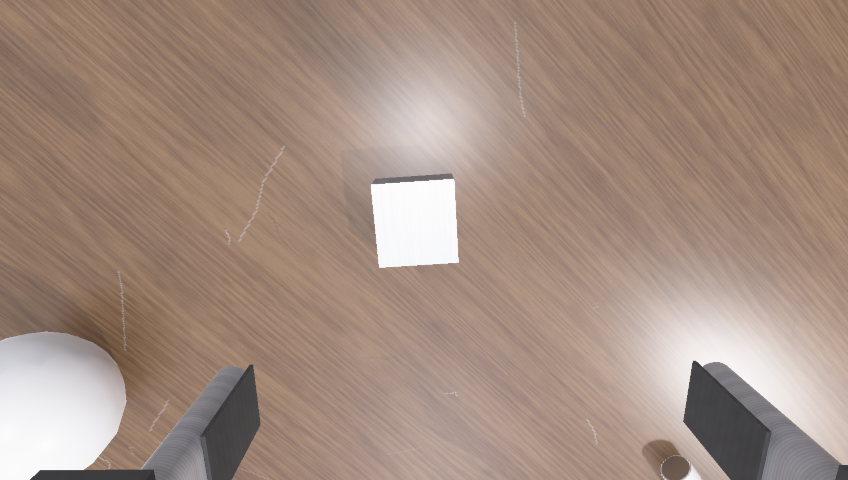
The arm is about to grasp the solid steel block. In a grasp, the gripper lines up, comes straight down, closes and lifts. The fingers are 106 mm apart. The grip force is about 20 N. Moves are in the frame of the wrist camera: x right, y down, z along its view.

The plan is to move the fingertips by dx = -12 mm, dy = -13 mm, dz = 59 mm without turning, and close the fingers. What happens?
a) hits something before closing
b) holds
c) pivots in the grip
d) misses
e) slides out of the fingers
d

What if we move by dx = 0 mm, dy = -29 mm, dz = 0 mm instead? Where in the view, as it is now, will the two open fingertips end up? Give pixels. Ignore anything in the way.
(257, 277) and (687, 273)

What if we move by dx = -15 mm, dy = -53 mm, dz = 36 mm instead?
(249, 193) and (578, 189)

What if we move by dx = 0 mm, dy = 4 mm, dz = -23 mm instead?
(216, 454) and (751, 451)
